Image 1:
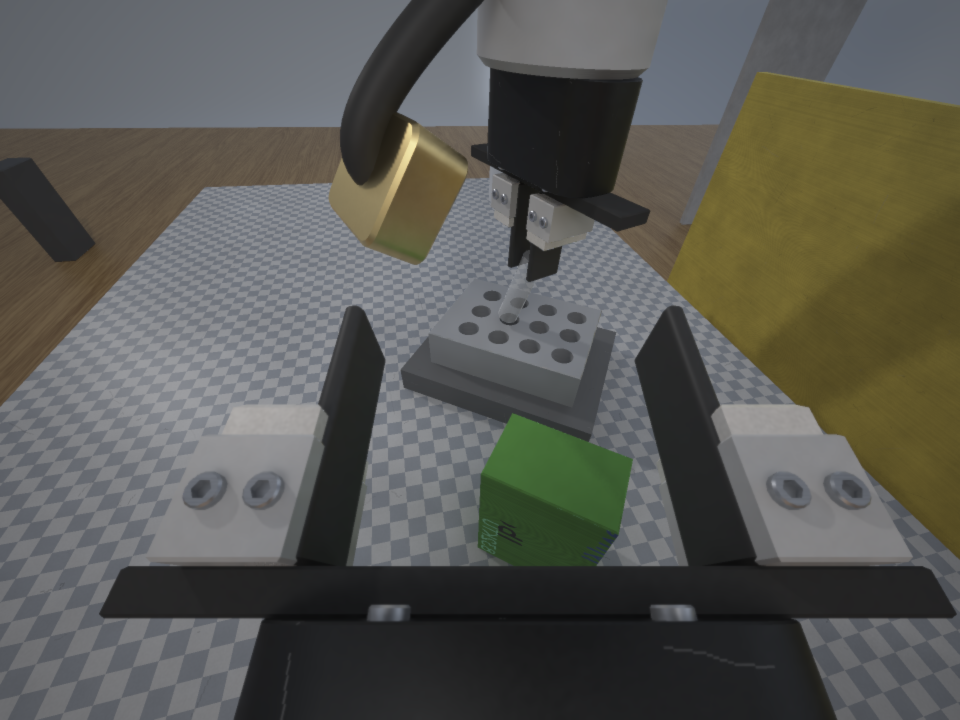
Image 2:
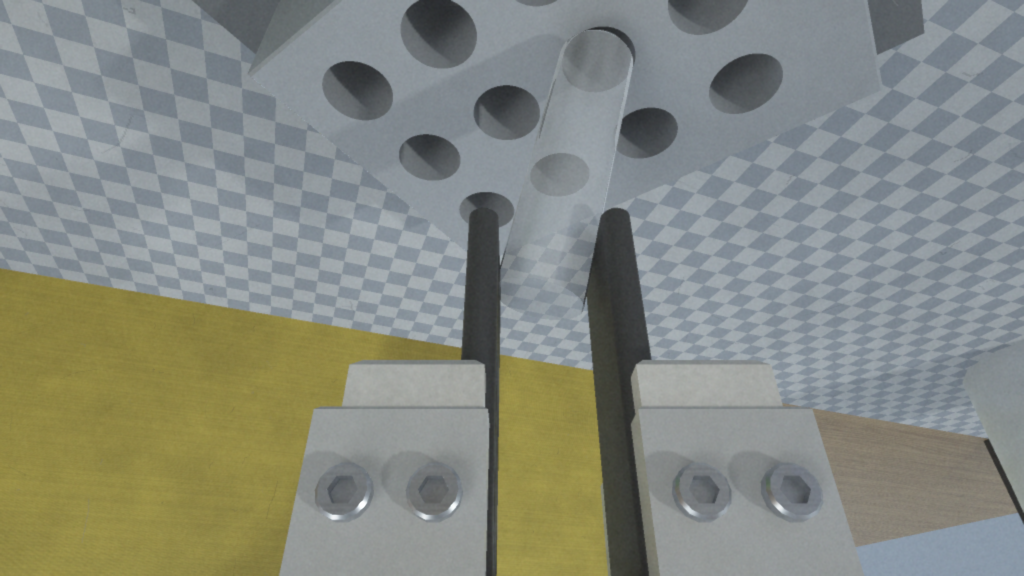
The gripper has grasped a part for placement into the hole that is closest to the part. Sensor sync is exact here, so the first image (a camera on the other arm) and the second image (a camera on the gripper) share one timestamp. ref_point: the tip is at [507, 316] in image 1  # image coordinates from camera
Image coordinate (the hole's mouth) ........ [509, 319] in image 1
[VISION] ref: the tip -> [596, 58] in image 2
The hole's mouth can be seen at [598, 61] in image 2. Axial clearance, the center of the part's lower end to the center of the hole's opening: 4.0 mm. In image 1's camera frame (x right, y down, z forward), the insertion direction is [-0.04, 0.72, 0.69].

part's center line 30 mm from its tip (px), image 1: [523, 281]
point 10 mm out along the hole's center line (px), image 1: [510, 306]
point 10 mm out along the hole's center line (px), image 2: [603, 95]
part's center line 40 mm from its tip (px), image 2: [549, 253]
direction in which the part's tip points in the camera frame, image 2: [0.23, -0.88, 0.42]
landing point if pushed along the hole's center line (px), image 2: [594, 44]
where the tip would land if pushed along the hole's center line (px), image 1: [506, 321]
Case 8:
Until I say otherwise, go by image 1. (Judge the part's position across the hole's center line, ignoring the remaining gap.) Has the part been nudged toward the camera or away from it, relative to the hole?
Toward it
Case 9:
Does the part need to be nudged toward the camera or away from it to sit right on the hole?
Away from it
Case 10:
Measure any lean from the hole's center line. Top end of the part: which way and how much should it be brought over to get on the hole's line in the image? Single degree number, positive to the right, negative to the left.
-15.2°
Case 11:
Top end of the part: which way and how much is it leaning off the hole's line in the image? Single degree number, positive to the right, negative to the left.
15.2°
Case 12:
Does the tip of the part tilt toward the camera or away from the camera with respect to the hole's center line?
away
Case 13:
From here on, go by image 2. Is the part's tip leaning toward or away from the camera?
It's leaning toward the camera.
